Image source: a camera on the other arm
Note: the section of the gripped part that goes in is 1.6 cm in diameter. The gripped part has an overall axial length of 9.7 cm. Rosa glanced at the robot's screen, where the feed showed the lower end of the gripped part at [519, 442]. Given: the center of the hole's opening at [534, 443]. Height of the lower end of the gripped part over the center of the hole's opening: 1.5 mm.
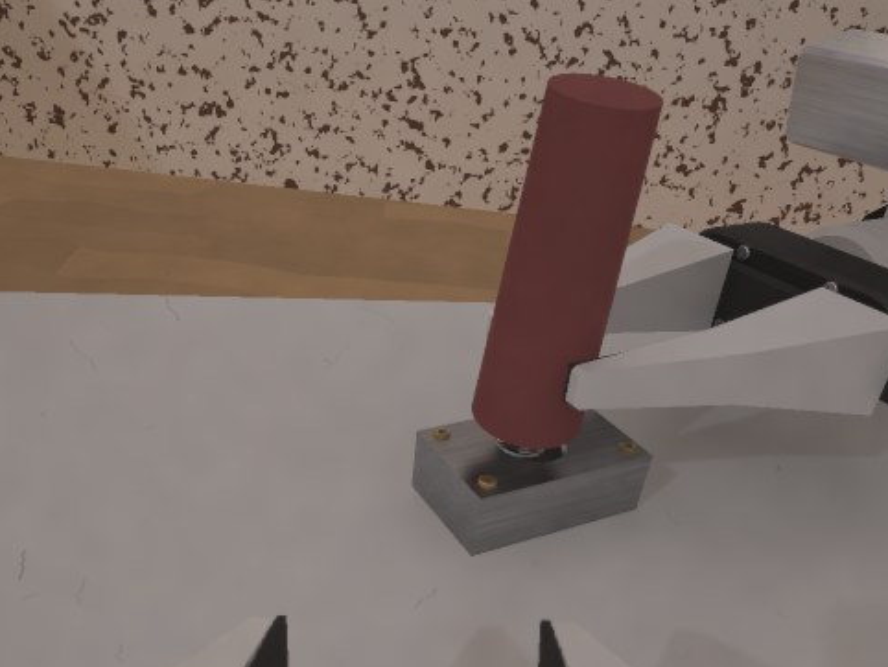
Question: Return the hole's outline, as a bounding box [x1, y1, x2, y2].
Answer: [505, 428, 563, 459]
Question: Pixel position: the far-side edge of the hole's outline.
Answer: [536, 429]
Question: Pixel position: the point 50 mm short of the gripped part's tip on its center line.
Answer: [557, 287]
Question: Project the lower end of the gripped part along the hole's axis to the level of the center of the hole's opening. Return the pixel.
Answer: [518, 447]
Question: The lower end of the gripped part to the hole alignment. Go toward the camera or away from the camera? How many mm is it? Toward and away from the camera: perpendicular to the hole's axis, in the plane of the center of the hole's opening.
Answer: Away, 3.6 mm
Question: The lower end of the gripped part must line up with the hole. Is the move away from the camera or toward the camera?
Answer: Away
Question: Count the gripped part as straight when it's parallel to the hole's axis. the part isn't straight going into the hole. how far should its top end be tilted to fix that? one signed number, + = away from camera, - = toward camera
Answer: +5°
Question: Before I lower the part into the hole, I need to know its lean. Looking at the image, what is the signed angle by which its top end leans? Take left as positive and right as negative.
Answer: -2°
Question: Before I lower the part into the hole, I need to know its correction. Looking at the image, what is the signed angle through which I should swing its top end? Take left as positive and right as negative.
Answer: 2°
